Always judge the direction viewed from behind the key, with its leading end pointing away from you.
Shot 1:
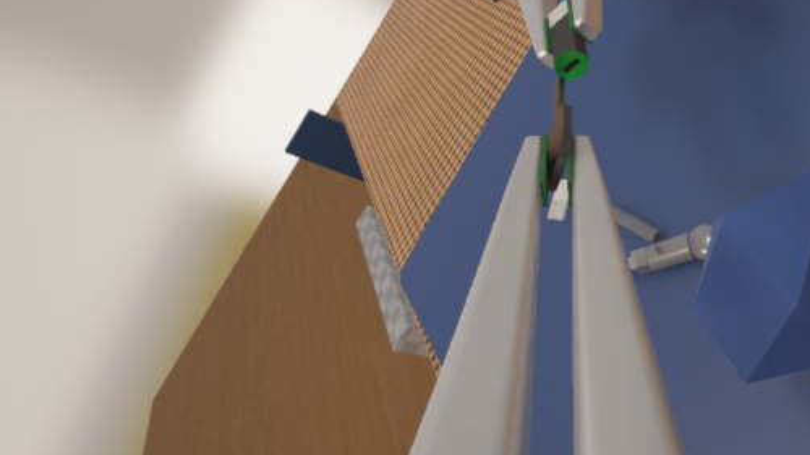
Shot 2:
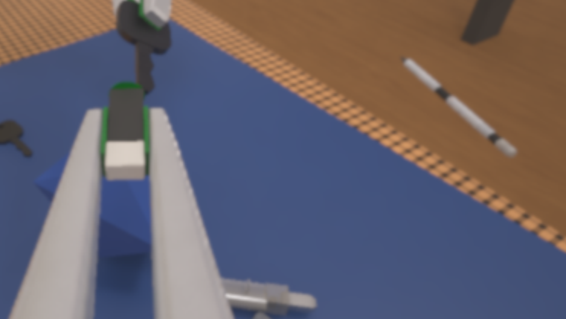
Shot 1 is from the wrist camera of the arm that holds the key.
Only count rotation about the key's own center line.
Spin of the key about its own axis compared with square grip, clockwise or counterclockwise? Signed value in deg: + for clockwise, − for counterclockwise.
17
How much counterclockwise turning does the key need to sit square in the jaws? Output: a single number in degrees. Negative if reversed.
17
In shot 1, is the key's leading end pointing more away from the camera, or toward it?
away
